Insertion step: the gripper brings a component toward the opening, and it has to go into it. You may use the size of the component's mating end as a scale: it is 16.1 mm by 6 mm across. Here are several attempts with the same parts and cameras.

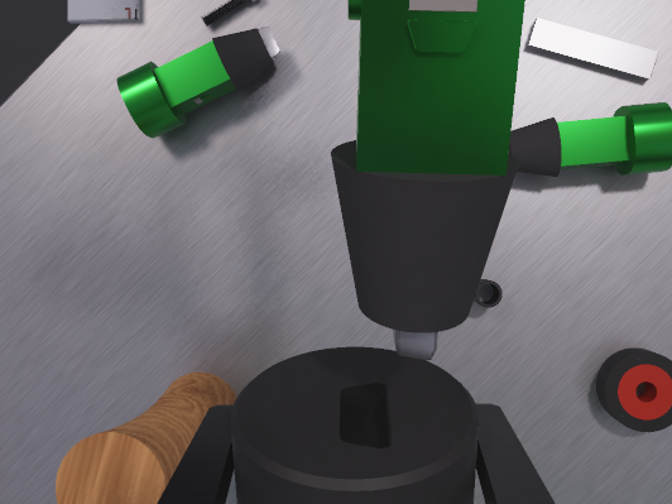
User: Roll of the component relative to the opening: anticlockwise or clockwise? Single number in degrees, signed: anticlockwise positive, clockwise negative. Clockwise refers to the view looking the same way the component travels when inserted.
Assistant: 0

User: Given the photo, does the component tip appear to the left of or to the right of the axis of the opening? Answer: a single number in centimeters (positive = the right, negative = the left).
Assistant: +0.71

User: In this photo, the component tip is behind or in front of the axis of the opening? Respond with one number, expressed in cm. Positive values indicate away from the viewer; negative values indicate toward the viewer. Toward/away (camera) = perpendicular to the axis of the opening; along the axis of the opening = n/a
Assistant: -0.08

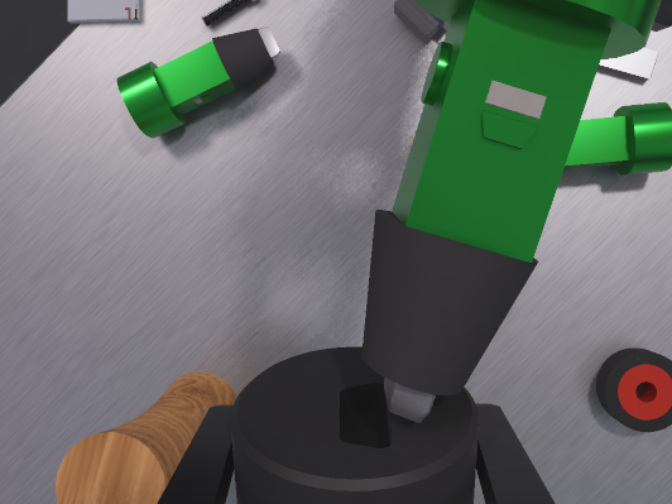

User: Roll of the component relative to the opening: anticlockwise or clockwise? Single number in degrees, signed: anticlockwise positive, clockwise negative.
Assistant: 0

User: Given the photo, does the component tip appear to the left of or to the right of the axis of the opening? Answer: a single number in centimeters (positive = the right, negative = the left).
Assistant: +0.58

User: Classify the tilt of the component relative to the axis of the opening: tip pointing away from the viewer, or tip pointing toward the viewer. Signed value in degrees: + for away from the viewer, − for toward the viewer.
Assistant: -12

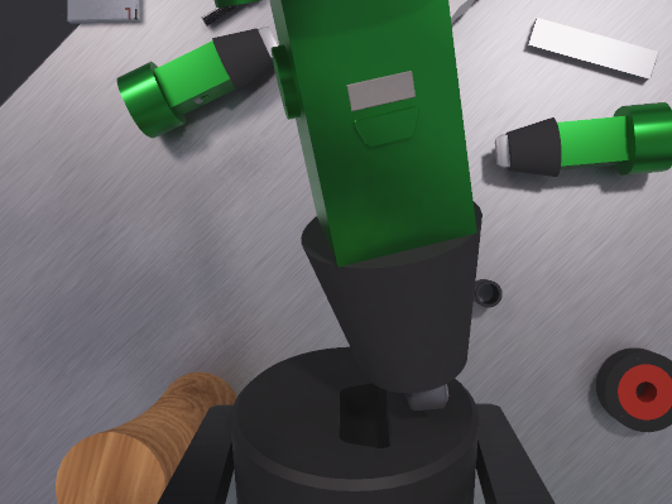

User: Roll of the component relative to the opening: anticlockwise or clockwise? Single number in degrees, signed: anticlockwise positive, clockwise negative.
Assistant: +10

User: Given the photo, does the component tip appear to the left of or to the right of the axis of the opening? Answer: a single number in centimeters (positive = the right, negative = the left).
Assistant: +0.84

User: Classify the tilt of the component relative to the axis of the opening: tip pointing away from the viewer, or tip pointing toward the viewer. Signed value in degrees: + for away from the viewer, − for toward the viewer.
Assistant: +4

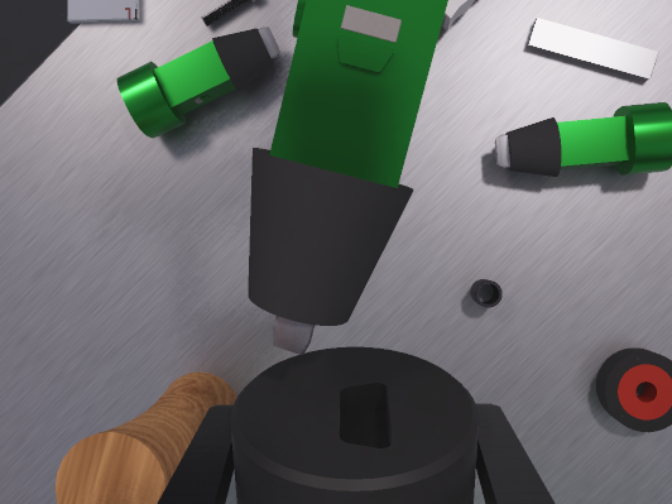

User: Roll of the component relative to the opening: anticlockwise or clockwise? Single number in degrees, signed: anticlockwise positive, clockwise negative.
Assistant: 0

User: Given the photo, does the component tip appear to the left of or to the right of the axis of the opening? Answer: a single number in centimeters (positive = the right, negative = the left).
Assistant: -1.15

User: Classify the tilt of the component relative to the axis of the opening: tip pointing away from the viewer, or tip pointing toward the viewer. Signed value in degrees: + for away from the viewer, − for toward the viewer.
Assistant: -10

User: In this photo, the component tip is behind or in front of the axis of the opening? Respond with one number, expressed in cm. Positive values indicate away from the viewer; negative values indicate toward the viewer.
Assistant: +0.43

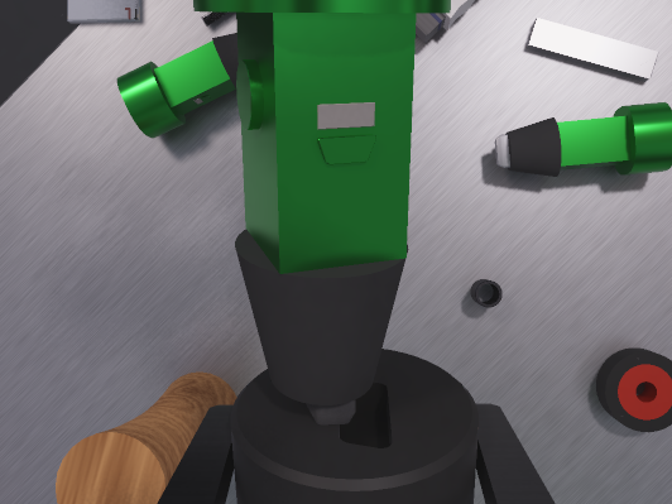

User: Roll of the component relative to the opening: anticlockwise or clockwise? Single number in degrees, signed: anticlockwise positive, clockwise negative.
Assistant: +21

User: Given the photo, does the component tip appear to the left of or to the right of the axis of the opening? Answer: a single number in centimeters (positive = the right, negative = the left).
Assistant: -0.69

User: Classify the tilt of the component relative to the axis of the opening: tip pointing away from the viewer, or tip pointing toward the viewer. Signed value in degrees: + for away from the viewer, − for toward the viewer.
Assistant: 0

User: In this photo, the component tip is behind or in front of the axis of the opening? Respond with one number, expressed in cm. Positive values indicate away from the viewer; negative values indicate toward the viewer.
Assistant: +0.26

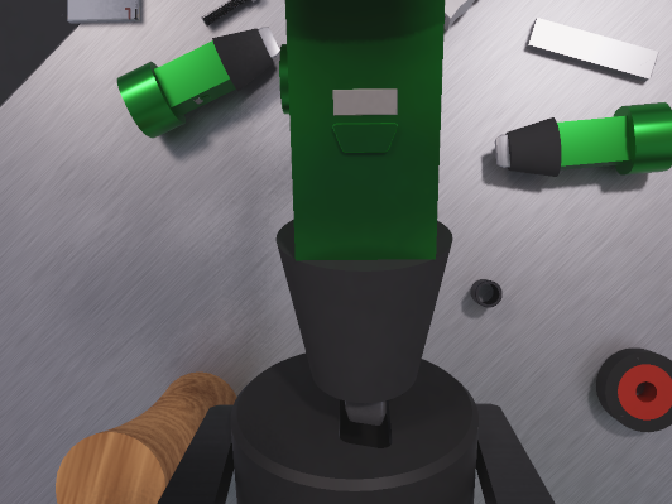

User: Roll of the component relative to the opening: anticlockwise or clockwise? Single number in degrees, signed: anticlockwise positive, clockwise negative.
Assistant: 0

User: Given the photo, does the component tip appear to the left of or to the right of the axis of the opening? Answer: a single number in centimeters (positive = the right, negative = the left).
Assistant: 0.00

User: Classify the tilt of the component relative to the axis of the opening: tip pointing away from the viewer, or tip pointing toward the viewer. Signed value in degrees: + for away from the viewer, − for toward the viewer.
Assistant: 0

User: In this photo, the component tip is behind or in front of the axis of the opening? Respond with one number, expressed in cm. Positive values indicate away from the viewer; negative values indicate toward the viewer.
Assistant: 0.00

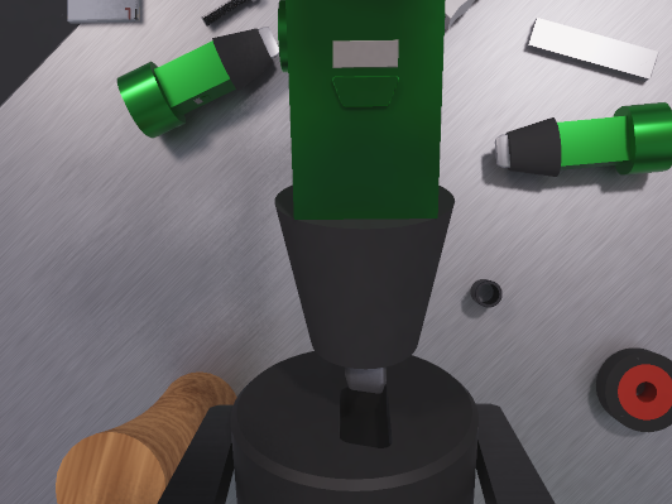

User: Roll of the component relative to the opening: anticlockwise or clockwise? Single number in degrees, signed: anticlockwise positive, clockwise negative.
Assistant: 0

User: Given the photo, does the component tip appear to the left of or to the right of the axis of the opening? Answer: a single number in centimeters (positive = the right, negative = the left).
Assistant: +0.01

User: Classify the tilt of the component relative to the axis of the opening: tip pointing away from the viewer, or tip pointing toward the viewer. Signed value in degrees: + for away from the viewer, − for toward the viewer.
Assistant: 0

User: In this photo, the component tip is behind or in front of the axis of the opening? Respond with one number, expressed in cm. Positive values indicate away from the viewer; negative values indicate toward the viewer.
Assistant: -0.01

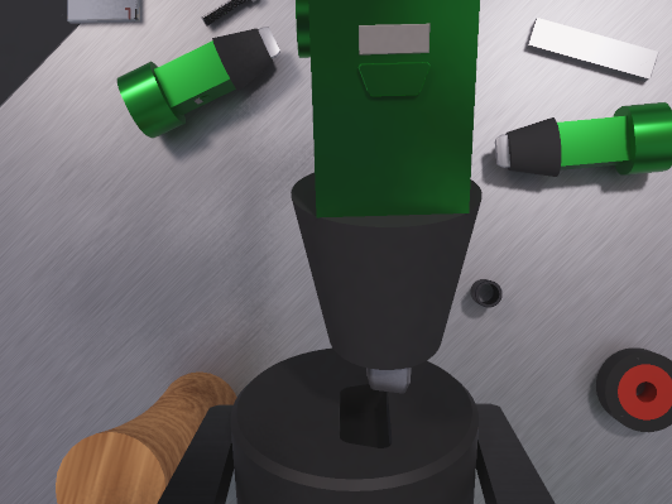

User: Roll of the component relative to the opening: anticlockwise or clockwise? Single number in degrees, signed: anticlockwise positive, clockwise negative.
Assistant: +2

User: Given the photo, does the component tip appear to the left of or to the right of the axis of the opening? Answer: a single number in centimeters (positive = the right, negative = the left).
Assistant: +0.31

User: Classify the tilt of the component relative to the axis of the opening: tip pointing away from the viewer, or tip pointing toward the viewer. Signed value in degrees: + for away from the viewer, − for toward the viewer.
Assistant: +2

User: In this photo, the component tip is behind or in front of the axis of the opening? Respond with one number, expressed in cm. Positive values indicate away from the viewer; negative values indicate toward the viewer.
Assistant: -0.34
